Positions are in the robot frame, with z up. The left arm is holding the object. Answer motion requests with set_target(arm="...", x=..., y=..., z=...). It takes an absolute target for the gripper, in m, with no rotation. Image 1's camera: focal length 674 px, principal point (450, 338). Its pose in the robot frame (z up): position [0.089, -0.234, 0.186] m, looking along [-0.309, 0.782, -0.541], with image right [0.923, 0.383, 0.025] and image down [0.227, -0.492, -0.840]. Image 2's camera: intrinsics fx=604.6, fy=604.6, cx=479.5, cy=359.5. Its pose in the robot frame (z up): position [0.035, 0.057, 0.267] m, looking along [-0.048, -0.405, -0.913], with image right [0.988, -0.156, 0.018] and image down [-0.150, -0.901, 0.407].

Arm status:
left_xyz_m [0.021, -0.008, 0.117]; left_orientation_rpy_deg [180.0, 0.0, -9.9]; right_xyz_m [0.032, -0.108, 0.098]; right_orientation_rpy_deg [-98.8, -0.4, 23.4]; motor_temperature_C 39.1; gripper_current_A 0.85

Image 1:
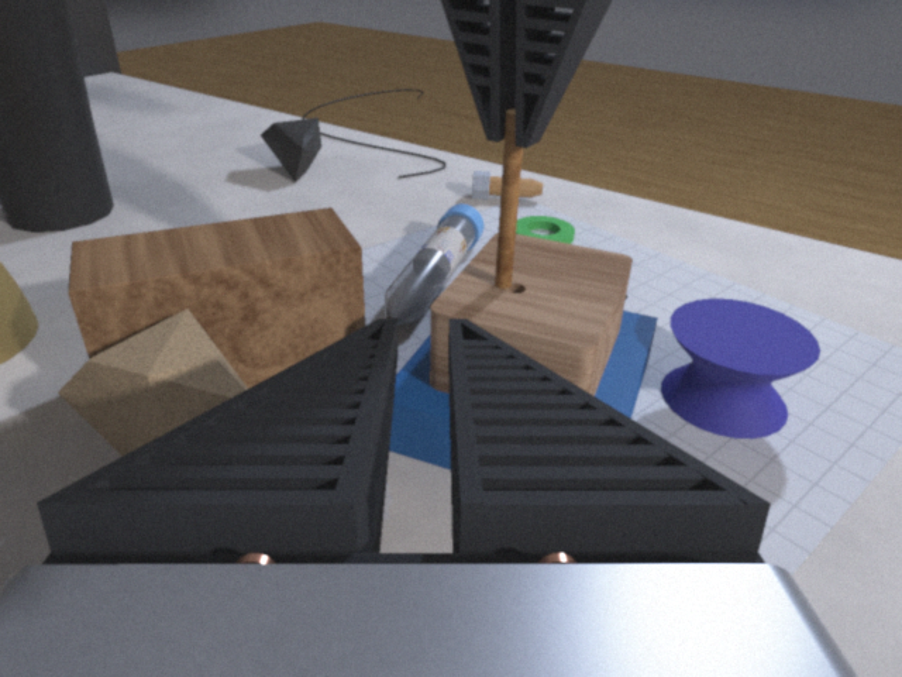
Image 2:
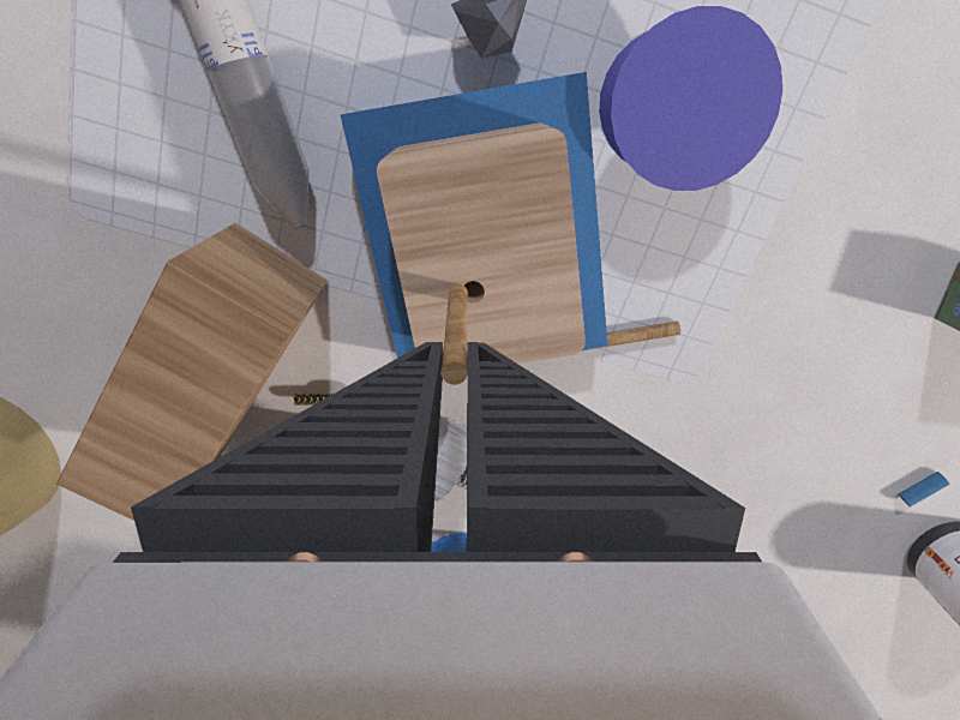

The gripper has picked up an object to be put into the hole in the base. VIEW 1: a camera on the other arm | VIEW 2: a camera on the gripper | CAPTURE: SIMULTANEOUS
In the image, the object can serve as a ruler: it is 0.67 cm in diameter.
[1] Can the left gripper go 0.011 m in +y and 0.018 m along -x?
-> set_target(arm="left", x=0.003, y=0.003, z=0.117)

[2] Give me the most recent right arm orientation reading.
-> [-98.8, -0.4, 23.4]
